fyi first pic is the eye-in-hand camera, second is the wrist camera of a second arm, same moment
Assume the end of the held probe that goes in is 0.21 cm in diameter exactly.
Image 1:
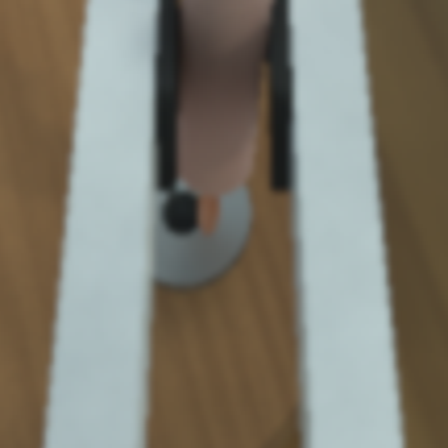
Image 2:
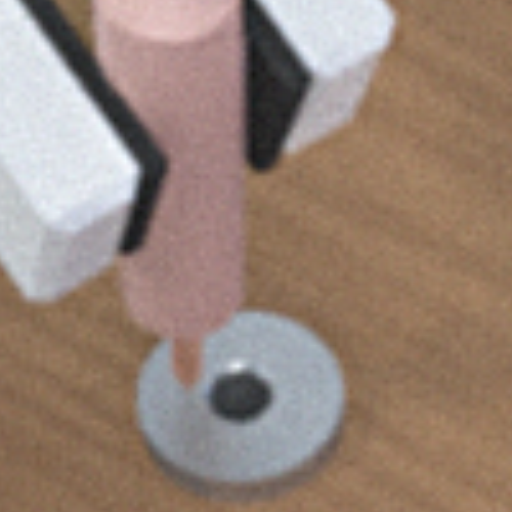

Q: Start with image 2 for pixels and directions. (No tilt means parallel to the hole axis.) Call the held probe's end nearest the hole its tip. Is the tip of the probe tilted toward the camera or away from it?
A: away
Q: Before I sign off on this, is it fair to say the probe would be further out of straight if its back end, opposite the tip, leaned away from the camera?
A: No
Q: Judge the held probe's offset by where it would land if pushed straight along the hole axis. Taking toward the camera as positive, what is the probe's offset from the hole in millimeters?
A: -0.9 mm
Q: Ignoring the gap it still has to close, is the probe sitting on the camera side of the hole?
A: No
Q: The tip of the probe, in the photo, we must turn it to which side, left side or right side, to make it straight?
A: right
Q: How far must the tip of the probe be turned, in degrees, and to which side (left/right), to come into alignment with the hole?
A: 3 degrees, right
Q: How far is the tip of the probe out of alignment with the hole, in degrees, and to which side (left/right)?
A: 3 degrees, left
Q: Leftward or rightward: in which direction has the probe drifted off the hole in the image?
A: Leftward
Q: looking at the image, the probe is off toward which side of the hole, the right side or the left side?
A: the left side
